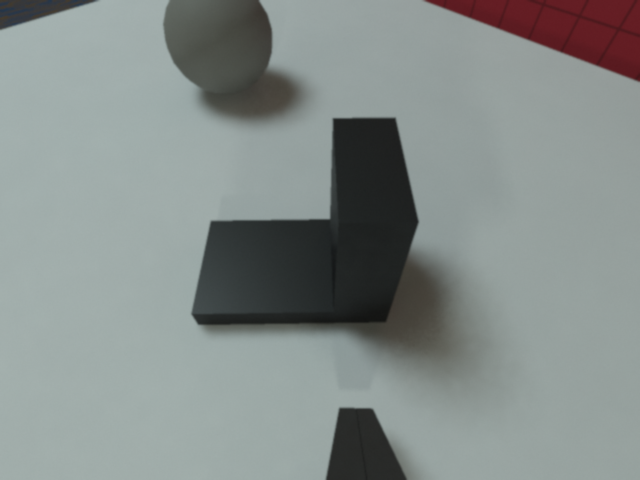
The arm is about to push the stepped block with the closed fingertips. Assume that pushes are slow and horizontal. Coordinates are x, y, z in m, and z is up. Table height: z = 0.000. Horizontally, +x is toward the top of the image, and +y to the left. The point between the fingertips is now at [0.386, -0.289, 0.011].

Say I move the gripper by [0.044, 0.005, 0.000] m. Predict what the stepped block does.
It slides along with almost no turn.

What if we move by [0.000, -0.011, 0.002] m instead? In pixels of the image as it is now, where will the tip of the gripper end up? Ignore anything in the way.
[391, 419]

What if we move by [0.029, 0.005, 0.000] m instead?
[335, 333]

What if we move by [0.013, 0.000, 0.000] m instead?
[352, 380]

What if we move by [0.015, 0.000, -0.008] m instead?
[351, 380]

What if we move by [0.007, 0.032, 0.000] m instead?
[256, 397]

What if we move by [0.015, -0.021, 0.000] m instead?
[413, 371]
